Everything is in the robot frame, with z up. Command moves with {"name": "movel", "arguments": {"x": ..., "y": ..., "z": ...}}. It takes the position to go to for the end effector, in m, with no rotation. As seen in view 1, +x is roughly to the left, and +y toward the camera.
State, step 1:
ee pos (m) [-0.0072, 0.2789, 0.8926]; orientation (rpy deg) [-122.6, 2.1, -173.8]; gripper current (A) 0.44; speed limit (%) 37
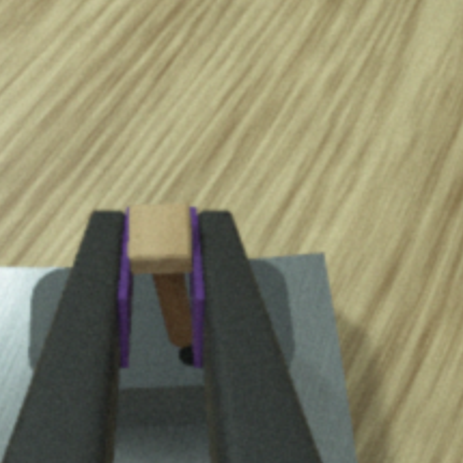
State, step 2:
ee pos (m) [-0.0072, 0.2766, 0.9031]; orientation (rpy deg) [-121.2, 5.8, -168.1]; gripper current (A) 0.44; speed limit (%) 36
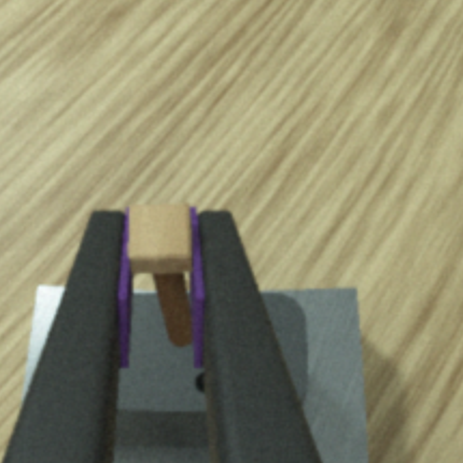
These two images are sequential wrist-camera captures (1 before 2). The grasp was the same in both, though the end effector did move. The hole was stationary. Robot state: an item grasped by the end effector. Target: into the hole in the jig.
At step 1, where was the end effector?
[-0.0072, 0.2789, 0.8926]
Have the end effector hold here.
{"name": "movel", "arguments": {"x": -0.0072, "y": 0.2766, "z": 0.9031}}
